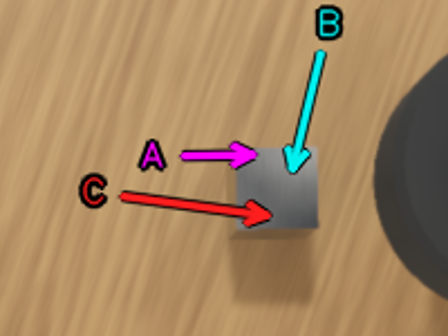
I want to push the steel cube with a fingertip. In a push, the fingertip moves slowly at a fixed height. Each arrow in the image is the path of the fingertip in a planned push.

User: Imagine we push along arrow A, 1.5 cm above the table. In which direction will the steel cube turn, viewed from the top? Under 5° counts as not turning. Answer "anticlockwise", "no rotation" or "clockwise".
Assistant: clockwise
